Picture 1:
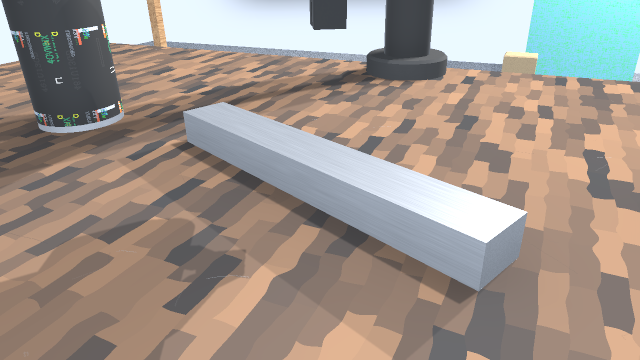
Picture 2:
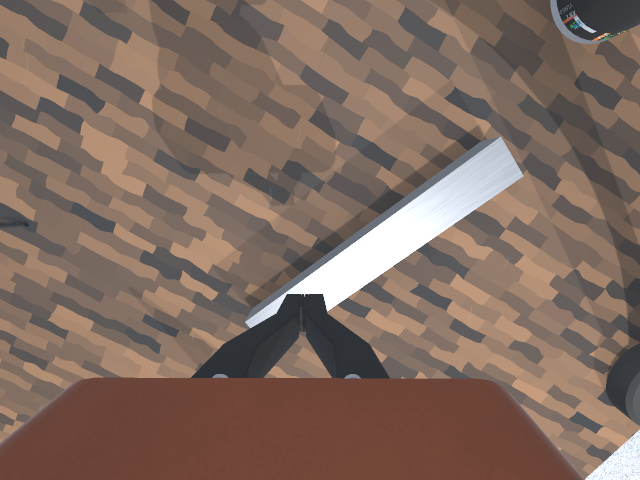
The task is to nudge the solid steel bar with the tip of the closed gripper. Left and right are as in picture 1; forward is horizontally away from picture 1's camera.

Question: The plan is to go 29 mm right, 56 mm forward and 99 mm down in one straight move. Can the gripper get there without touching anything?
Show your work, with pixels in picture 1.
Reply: Path of the gripper's tip: (327, 26) to (376, 182)
Height above the table: 96 mm to -3 mm
After 88 mm, a finger hits the solid steel bar at (355, 152).
Answer: No.
